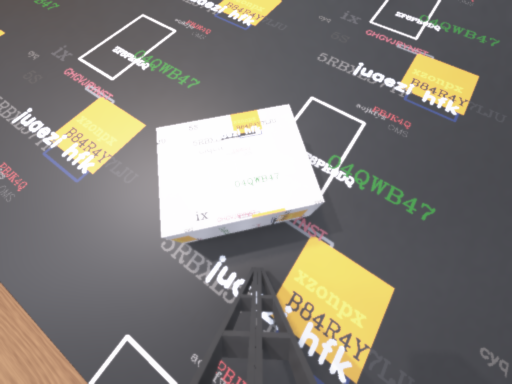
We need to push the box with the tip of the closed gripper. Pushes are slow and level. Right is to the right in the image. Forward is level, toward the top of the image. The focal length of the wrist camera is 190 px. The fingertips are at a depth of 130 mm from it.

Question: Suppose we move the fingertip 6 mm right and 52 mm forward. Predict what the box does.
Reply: It slides, and turns counterclockwise by about 15° (seen from above).
